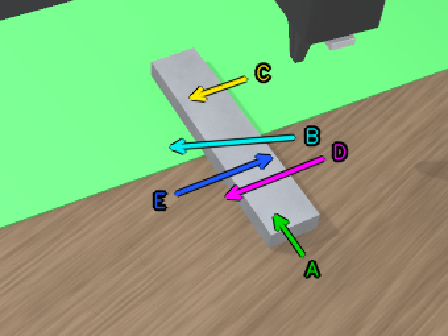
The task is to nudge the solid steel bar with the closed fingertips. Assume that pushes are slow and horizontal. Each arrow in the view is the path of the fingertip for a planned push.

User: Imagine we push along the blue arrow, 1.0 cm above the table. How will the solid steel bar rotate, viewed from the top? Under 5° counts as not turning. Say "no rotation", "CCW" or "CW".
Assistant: CCW
